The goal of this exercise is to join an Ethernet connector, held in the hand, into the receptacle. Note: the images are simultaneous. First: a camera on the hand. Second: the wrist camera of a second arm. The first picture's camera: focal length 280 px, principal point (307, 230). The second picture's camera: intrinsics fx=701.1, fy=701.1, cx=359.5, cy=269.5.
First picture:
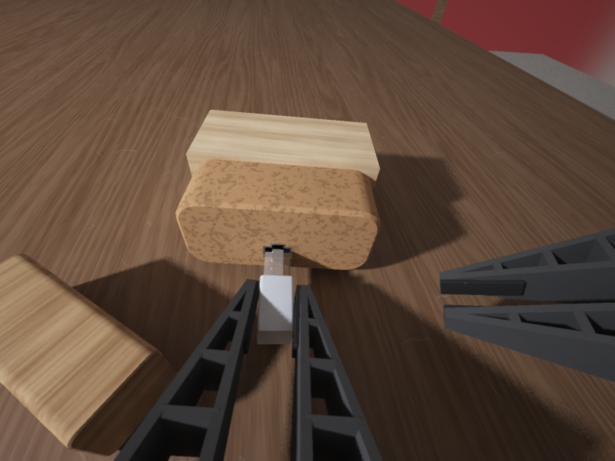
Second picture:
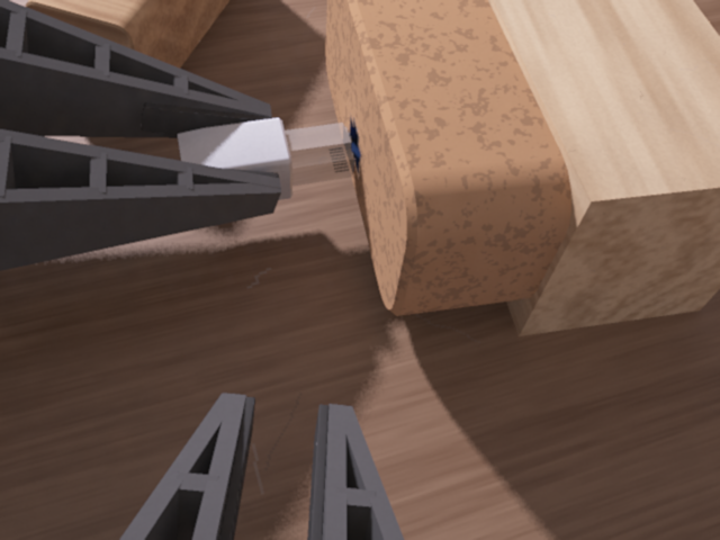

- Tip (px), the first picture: (277, 256)
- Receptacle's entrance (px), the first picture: (277, 252)
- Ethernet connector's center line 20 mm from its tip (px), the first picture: (276, 293)
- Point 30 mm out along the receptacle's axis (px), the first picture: (271, 310)
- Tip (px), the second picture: (348, 149)
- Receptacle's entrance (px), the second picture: (354, 146)
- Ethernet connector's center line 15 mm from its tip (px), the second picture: (287, 158)
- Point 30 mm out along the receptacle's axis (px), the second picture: (228, 157)
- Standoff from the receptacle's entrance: 1.5 mm
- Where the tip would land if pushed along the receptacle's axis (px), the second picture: (354, 149)
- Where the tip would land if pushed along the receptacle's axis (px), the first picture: (277, 253)
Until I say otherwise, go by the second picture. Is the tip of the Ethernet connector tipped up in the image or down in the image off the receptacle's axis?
Up
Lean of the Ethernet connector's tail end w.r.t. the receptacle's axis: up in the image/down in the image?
Down
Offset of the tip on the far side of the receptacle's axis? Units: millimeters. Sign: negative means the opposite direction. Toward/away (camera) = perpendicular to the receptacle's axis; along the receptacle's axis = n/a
0.6
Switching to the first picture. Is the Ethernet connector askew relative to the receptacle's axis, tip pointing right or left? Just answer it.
Left
